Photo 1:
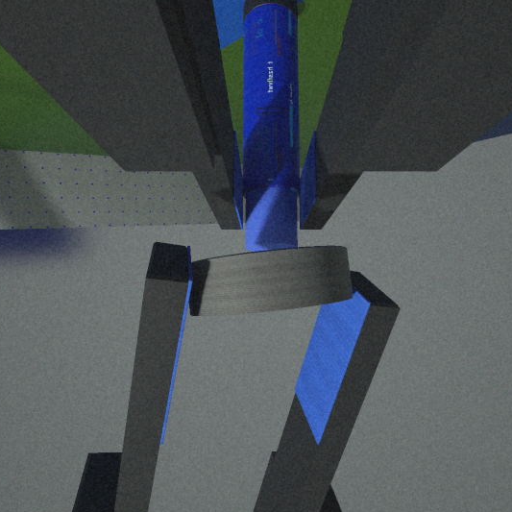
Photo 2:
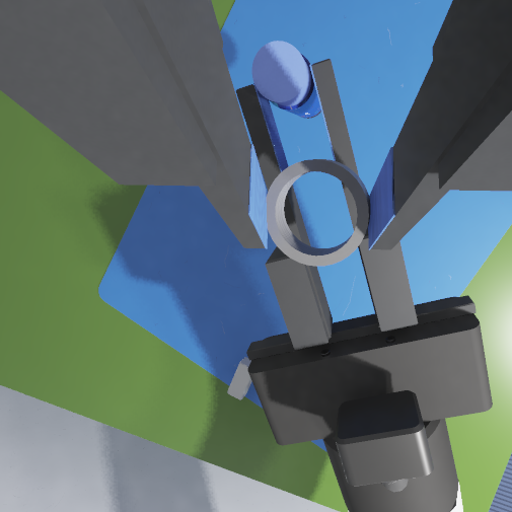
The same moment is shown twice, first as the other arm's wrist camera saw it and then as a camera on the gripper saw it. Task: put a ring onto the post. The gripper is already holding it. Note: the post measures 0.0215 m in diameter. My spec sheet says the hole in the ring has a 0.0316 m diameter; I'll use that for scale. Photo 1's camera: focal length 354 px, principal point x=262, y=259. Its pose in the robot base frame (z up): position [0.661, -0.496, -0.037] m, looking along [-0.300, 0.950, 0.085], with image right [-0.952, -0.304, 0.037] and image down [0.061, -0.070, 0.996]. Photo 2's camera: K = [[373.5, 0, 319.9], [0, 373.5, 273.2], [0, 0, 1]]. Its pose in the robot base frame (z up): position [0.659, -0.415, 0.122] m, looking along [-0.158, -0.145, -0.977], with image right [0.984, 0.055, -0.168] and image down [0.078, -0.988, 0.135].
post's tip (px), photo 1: x=271, y=247
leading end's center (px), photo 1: x=265, y=257
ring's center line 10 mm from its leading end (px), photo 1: x=270, y=296
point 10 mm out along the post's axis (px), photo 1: x=271, y=272
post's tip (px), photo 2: x=278, y=72
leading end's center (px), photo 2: x=321, y=210
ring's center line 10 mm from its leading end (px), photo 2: x=316, y=214
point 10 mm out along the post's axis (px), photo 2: x=274, y=68
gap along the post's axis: 12.4 mm
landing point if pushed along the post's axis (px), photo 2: x=323, y=205
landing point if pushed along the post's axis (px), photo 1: x=265, y=209
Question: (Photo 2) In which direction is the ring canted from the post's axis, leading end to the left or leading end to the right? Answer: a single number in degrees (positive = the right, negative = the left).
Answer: 7.2
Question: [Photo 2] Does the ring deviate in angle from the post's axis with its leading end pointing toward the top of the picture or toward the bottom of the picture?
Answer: down
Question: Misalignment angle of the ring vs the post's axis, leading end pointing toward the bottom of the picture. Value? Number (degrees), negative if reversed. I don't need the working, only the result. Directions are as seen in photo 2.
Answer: 2.7
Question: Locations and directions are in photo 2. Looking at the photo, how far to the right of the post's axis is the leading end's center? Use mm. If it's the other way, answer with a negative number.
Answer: 17.6
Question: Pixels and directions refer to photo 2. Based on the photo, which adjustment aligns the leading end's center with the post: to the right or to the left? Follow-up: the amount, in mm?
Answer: 17.6 mm left
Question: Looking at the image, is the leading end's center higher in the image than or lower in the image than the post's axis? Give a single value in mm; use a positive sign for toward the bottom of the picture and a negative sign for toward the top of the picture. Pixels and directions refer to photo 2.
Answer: 51.9
